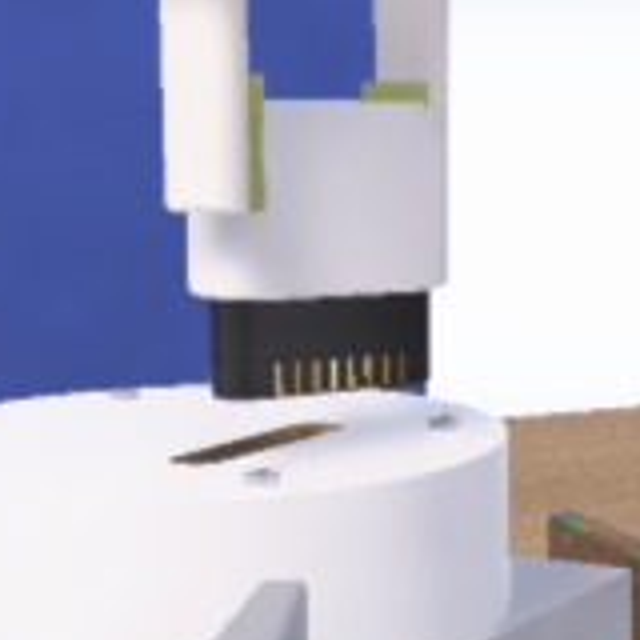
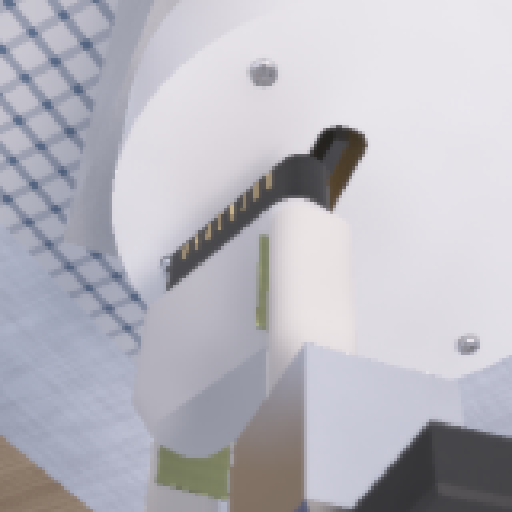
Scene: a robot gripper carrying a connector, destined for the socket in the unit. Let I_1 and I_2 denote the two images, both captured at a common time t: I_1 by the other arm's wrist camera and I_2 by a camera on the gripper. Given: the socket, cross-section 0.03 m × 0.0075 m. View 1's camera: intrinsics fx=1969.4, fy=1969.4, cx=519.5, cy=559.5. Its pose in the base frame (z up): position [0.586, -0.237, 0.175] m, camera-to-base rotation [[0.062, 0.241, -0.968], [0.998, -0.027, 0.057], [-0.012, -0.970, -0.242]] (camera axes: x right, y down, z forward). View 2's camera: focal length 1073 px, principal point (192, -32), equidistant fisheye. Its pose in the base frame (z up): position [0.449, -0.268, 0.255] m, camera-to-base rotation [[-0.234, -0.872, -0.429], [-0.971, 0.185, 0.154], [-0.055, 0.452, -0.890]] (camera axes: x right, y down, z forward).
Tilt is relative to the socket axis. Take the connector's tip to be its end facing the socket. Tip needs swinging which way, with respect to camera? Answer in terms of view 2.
Away from the camera.

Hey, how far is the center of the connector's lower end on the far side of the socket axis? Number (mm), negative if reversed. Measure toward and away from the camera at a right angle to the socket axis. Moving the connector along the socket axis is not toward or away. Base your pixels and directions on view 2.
-3

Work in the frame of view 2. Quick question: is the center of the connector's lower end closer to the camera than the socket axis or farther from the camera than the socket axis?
Closer

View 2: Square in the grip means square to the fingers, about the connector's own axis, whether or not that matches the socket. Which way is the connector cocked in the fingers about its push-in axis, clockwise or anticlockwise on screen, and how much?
clockwise, 19.0°

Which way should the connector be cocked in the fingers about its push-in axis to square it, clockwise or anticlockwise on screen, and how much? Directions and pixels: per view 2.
anticlockwise, 19.0°

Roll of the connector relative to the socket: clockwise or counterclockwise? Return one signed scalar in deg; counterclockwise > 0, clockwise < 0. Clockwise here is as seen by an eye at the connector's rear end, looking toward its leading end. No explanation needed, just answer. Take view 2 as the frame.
-19.9

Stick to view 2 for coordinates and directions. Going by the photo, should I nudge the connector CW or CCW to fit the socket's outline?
Nudge it 19.9° CCW.
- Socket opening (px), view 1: (258, 442)
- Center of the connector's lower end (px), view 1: (324, 389)
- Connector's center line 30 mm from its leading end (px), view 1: (321, 132)
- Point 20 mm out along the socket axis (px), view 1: (251, 278)
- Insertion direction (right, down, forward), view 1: [0.01, 0.97, 0.24]
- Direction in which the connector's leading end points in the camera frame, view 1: [-0.01, 0.98, 0.22]
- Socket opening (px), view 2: (309, 204)
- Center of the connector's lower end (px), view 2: (246, 219)
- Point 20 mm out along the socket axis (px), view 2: (314, 298)
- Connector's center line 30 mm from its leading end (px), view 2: (237, 382)
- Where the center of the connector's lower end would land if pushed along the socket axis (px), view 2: (246, 188)
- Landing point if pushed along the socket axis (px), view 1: (326, 448)

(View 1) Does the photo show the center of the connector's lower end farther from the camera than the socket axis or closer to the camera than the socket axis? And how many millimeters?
Closer, 5 mm

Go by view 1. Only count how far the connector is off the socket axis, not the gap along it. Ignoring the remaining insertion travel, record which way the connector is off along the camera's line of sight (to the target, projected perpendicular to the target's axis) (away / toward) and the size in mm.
Toward, 5 mm
